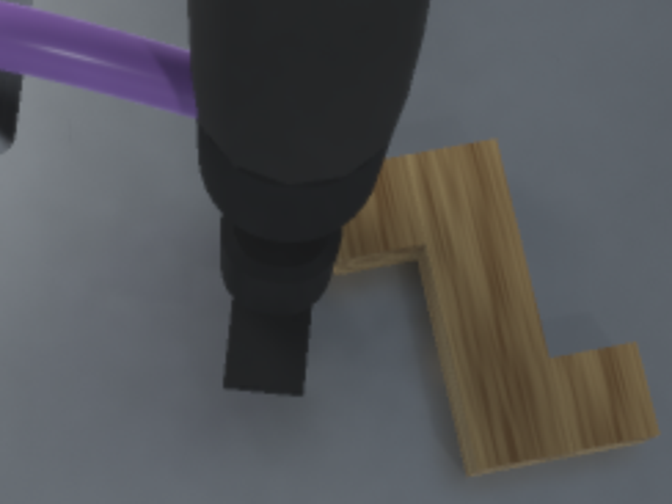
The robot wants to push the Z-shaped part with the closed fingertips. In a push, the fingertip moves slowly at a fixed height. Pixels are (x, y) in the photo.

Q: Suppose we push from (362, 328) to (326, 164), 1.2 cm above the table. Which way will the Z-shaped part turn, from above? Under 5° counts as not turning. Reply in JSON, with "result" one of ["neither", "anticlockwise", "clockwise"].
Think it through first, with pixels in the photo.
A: In the photo, it goes mostly up.
The center of mass is at (481, 307).
The push's line passes left of the center of mass.
Pushing up, left of the center of mass, turns it clockwise.
Answer: {"result": "clockwise"}
